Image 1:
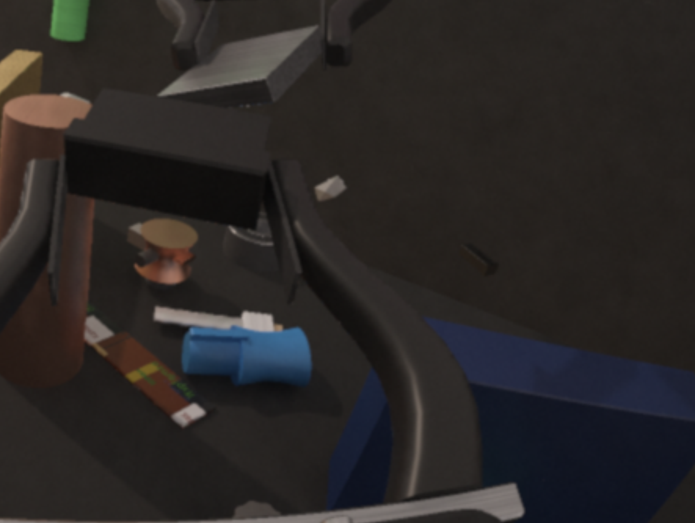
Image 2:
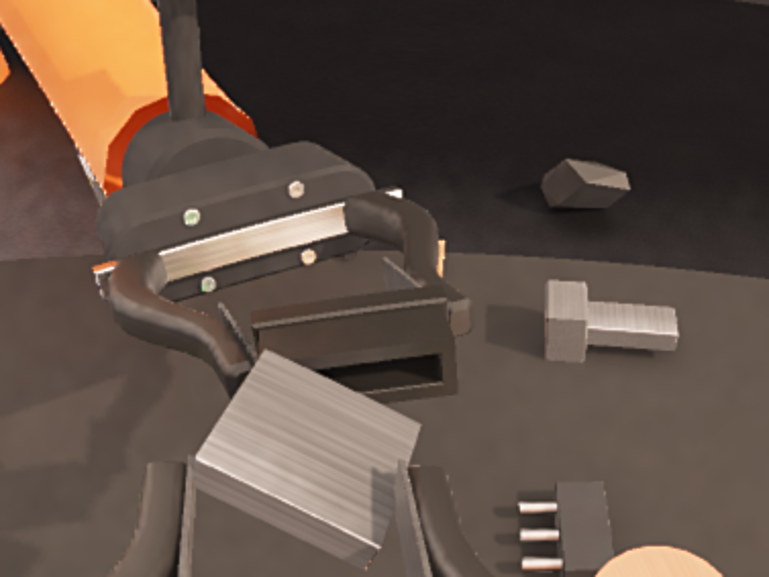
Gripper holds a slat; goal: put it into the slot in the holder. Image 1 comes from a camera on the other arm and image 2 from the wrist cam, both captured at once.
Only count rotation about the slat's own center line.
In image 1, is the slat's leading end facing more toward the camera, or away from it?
toward
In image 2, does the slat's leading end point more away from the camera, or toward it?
away
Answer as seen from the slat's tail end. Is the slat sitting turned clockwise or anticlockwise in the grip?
clockwise
